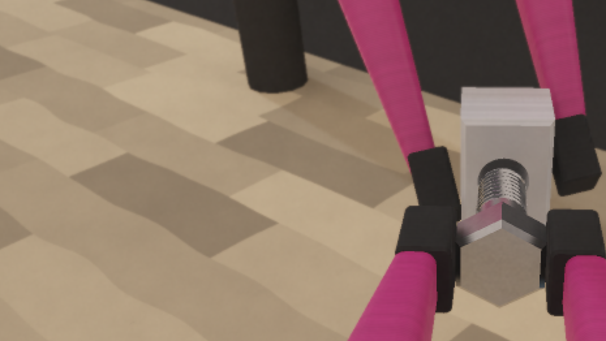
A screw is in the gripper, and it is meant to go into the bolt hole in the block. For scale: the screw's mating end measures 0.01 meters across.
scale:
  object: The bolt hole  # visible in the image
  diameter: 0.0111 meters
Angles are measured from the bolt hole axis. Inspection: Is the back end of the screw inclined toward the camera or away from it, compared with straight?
The back end is inclined 3° toward the camera.
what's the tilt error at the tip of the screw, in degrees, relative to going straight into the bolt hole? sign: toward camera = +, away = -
-3°
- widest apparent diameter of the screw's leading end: 47 px
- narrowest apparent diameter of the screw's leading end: 42 px
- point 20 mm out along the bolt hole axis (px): [506, 230]
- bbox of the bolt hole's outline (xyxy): [477, 158, 529, 203]
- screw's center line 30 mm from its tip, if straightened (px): [506, 273]
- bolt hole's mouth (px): [503, 181]
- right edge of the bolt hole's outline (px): [529, 180]
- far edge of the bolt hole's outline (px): [504, 203]
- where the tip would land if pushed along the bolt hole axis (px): [501, 170]
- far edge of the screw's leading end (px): [503, 209]
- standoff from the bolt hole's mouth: 8.0 mm
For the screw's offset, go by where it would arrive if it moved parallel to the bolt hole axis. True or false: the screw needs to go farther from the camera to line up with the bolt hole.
True
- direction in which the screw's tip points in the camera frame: [0.01, -0.50, 0.86]
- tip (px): [502, 189]
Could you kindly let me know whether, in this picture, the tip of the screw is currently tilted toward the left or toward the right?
The tip is tilted toward the right.
